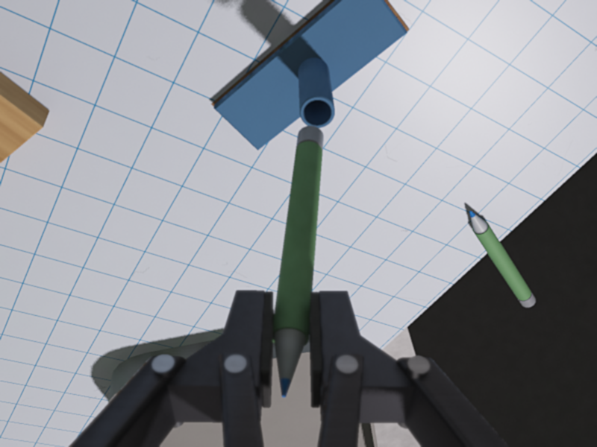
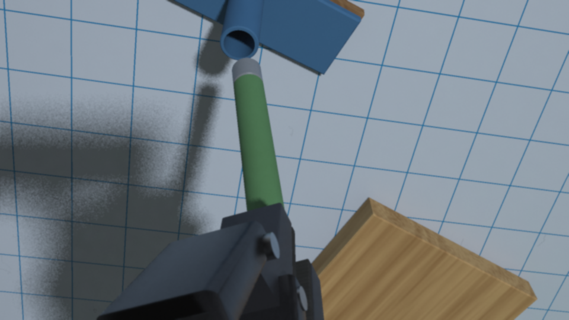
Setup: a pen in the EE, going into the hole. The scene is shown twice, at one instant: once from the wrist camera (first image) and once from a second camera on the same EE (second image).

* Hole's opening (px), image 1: (317,112)
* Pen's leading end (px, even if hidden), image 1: (310,134)
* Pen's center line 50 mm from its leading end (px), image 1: (300,238)
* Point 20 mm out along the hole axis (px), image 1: (319,140)
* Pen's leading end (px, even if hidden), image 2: (246,68)
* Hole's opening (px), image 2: (239,44)
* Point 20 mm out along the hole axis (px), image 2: (233,76)
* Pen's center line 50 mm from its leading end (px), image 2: (261,176)
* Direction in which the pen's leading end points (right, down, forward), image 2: [-0.12, -0.66, 0.74]
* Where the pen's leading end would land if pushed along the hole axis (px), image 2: (248,49)
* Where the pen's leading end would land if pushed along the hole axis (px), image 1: (309,118)
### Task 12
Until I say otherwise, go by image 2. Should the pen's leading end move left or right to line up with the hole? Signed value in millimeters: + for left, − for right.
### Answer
+3
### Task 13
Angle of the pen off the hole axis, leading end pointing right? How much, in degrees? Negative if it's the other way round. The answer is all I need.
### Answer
-9
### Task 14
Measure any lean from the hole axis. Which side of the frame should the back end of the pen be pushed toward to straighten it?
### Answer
Left
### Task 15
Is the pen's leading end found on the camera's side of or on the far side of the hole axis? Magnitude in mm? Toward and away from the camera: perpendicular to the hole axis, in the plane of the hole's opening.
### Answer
Far side, 1 mm
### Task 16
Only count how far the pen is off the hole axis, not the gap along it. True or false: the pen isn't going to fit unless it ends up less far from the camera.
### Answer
True
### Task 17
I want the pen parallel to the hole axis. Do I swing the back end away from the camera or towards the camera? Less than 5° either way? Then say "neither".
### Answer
neither
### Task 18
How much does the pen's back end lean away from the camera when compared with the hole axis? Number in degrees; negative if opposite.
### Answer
+1
